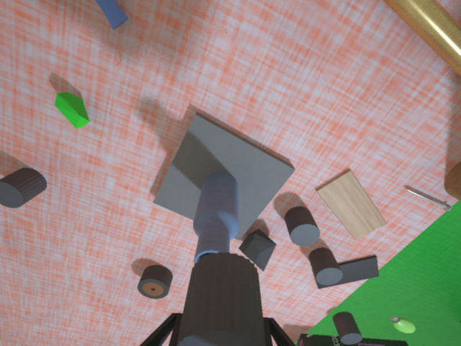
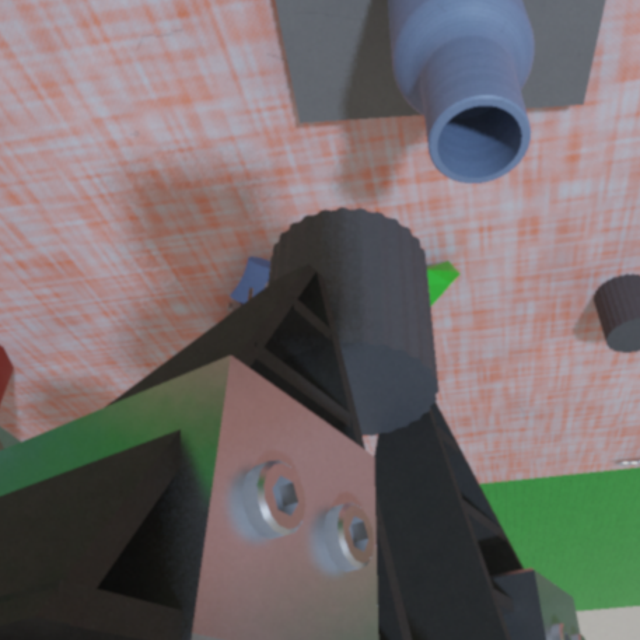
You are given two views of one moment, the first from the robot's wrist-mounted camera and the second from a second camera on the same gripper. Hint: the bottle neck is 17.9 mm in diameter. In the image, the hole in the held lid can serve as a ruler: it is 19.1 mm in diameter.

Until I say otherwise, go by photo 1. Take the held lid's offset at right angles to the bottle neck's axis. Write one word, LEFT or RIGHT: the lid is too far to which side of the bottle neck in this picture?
RIGHT
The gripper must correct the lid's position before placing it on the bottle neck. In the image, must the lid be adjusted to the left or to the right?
To the left
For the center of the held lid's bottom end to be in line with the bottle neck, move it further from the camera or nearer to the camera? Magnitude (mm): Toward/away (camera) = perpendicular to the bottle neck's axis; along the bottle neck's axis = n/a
22.4 mm further
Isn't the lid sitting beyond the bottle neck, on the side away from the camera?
No
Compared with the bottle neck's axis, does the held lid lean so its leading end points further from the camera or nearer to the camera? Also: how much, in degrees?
0 degrees
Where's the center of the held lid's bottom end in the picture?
[224, 276]
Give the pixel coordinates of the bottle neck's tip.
[211, 262]
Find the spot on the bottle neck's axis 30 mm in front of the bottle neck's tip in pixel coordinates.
[203, 329]
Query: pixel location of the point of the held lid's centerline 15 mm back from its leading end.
[222, 321]
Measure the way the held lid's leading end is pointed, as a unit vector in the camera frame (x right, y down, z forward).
[0.02, -0.46, 0.89]
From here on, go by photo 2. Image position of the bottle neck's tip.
[479, 143]
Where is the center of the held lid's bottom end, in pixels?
[349, 267]
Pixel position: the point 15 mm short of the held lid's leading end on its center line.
[349, 344]
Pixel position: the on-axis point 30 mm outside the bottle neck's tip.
[504, 271]
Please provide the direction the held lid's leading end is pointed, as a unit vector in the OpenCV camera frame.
[-0.05, -0.81, 0.59]
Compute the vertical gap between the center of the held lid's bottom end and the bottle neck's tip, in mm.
23.6
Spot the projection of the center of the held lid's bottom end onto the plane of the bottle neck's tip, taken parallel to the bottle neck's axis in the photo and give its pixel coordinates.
[349, 169]
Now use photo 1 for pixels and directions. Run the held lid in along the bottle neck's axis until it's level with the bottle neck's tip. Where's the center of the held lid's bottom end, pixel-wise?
[227, 229]
